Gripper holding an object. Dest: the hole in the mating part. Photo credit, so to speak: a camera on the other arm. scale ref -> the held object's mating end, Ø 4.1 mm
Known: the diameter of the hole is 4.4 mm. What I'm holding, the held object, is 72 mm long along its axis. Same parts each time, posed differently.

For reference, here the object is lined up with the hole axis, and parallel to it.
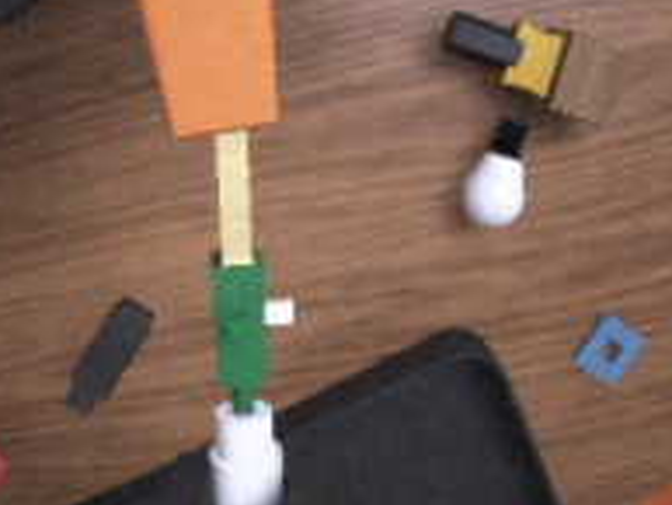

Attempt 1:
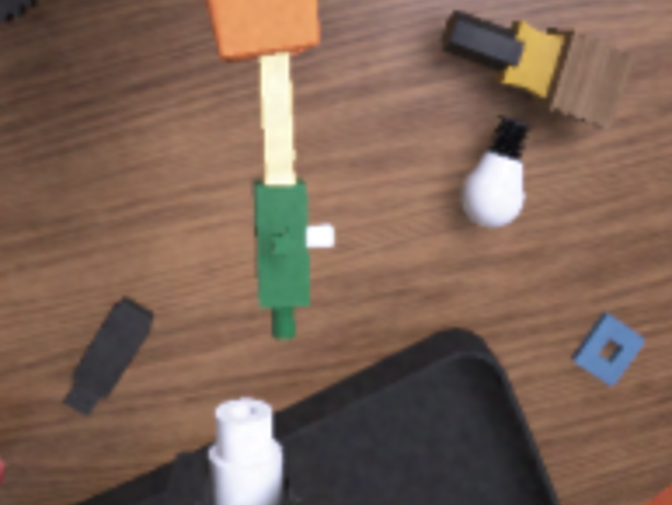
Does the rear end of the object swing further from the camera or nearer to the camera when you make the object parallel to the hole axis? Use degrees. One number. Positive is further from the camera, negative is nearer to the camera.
-2
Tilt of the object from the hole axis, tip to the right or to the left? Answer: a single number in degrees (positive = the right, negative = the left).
0
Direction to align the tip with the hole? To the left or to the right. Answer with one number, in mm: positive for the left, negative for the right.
7.5

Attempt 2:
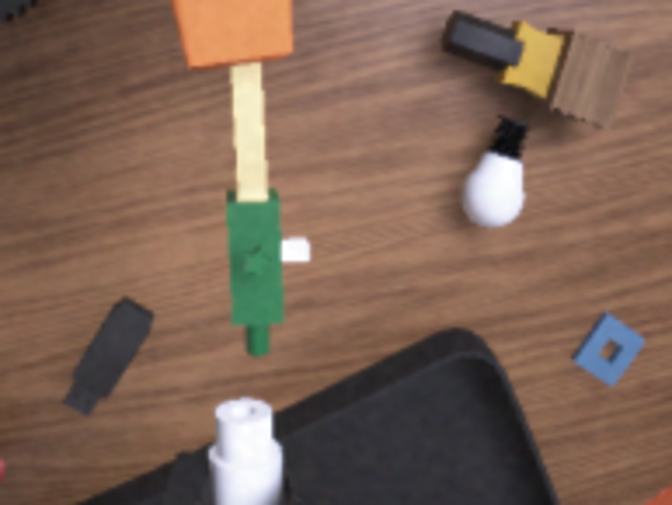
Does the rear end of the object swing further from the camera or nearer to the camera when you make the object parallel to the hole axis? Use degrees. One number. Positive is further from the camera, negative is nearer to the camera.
1
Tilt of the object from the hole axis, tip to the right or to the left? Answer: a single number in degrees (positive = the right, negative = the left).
0
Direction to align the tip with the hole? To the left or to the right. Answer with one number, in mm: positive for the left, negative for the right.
2.9

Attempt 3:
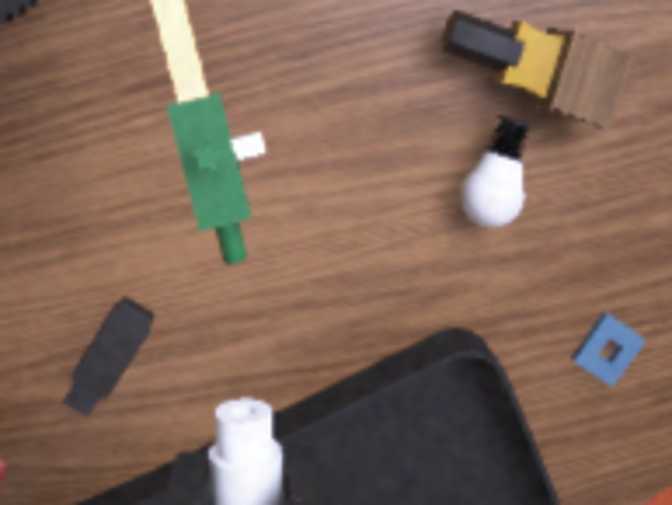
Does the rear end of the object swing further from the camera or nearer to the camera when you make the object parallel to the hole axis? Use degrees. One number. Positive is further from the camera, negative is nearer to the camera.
-3
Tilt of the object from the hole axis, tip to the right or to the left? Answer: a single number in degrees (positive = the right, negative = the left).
11
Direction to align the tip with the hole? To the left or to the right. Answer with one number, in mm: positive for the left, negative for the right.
-0.2

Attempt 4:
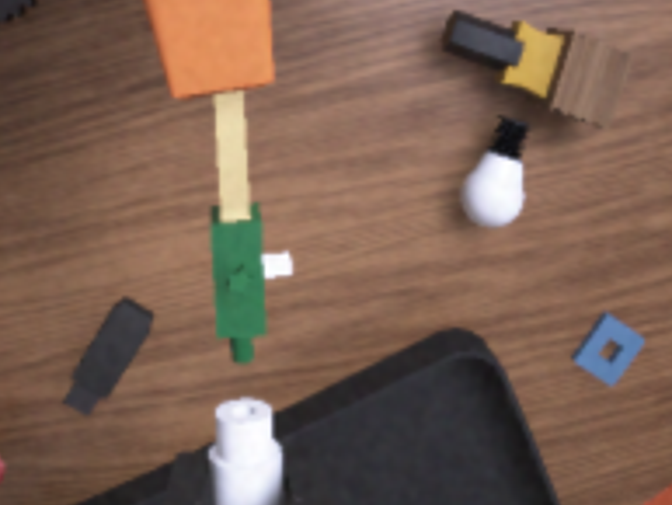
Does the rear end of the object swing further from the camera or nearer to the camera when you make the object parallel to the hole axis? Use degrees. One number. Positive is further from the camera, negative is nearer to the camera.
5
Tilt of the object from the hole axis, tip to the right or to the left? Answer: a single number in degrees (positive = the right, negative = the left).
0
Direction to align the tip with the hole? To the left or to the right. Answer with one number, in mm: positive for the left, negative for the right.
0.2
